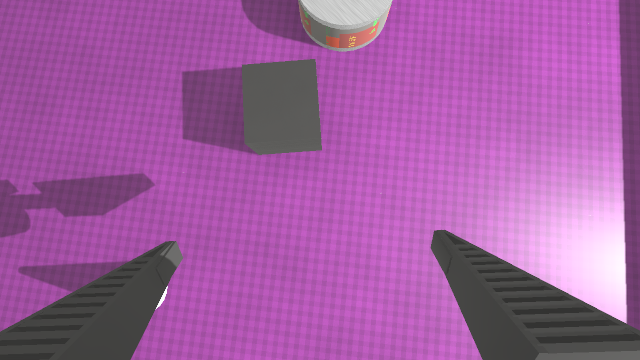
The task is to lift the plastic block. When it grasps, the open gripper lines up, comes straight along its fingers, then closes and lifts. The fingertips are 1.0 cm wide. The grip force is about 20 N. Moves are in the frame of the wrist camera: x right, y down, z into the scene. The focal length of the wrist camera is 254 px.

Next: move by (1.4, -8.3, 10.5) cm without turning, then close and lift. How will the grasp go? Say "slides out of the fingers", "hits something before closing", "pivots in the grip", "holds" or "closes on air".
hits something before closing

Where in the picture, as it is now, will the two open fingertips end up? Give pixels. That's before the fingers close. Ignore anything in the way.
(265, 116) and (393, 109)

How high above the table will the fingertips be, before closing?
2.3 cm
